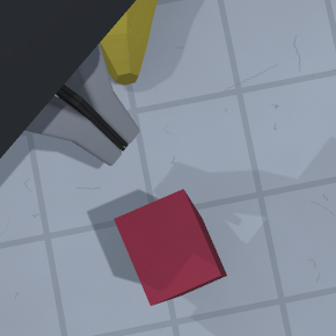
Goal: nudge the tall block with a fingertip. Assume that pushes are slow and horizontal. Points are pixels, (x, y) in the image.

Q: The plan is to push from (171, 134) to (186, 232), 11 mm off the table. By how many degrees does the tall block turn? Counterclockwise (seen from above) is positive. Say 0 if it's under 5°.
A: 0
